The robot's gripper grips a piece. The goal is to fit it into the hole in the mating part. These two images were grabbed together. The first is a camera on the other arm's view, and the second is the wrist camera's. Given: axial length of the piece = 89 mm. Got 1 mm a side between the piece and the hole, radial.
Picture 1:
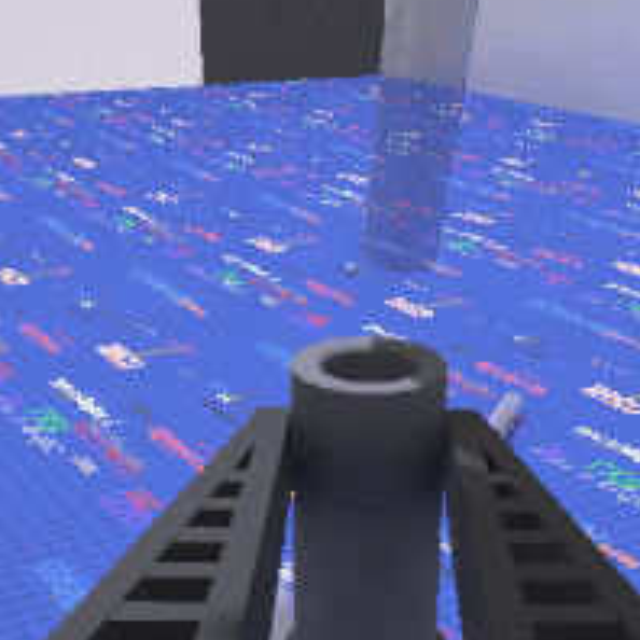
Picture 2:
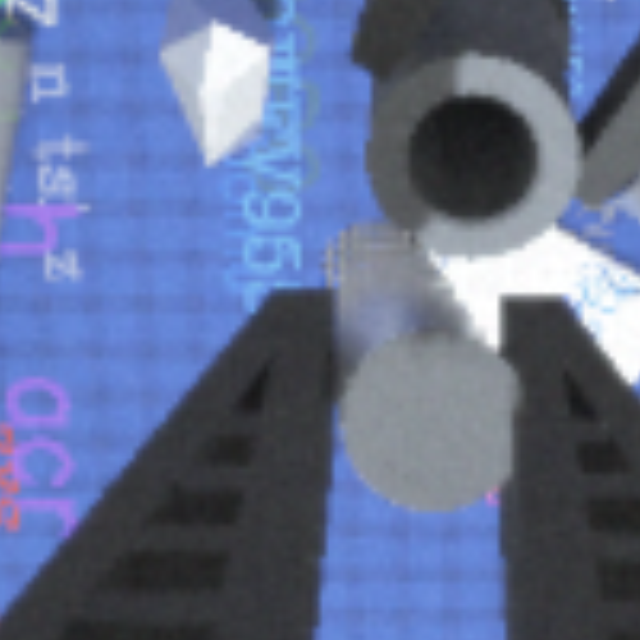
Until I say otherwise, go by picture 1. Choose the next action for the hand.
Swing the piece's back end 5° left and 15° to the far side, pivoting on its leading end. Shift the piece 3.4 mm left and 10.9 mm to the near side. Then push it straight in.
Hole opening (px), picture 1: (369, 363)
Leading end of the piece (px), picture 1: (398, 254)
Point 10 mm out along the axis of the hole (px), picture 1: (370, 287)
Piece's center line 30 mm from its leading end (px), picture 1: (429, 30)
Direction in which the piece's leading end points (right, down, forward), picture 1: [-0.12, 0.76, 0.64]
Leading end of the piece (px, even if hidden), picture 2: (375, 275)
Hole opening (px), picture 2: (472, 160)
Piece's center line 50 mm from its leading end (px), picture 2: (401, 339)
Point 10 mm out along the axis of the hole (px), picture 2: (473, 195)
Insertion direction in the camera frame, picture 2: [-0.03, -0.42, 0.91]
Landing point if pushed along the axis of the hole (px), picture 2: (378, 233)
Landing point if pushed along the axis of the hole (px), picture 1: (396, 334)

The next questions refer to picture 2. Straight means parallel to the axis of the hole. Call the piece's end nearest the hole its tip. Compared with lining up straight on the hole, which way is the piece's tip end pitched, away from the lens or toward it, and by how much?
Away from the lens, 16°

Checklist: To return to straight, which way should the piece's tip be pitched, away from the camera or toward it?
The tip should be pitched 16° toward the camera.

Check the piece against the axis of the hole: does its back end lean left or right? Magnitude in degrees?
Right, 3°

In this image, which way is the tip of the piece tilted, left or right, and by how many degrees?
Left, 3 degrees
